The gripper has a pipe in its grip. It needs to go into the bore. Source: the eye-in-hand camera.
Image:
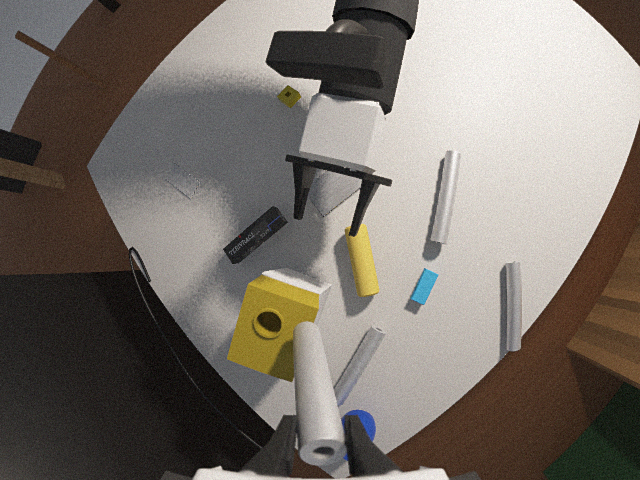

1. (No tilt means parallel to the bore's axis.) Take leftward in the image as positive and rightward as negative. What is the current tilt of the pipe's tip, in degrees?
8°

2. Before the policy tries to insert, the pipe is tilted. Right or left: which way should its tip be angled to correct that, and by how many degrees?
Right, 8 degrees

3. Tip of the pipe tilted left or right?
Left

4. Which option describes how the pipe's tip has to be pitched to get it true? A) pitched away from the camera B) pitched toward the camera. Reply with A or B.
A

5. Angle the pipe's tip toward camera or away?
away

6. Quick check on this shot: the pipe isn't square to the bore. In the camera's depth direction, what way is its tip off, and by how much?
Toward the camera, 5°

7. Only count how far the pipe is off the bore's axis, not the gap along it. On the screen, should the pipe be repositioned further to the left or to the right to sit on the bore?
It should be repositioned further to the left.
